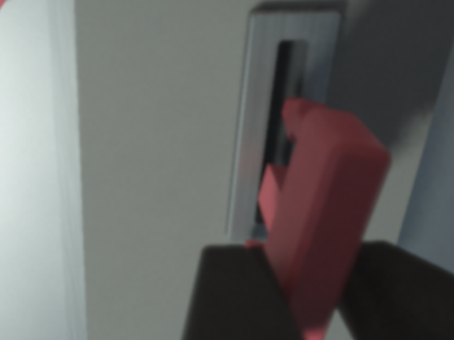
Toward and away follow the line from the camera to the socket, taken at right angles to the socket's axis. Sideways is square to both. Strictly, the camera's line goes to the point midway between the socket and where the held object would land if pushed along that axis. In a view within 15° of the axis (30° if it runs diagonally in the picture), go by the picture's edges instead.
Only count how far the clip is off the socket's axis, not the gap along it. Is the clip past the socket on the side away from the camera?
Yes

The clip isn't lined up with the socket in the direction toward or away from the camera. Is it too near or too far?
Too far

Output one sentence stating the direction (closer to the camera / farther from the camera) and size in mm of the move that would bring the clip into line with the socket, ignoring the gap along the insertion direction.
Move it 7 mm closer to the camera.

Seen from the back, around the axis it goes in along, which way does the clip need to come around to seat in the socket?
Counterclockwise

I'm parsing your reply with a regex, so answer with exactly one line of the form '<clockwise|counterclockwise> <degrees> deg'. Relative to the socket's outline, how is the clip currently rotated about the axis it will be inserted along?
clockwise 9.0 deg

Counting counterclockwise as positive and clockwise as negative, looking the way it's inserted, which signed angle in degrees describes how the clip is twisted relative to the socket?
-9.0°

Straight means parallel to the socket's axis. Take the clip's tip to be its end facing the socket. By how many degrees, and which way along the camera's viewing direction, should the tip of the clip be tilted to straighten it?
8.4° toward the camera

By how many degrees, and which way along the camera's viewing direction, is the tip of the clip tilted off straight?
8.4° away from the camera

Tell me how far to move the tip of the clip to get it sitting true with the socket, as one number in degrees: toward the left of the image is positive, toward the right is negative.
2.5°

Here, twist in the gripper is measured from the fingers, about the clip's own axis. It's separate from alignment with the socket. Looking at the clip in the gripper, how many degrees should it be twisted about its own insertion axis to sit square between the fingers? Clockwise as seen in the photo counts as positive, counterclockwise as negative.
-9.5°

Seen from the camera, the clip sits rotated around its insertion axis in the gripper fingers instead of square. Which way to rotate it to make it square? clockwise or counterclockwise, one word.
counterclockwise

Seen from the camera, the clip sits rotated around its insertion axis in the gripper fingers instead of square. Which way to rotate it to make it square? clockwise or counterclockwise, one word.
counterclockwise

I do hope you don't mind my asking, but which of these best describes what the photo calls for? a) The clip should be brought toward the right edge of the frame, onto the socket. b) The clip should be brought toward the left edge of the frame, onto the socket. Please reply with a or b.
a
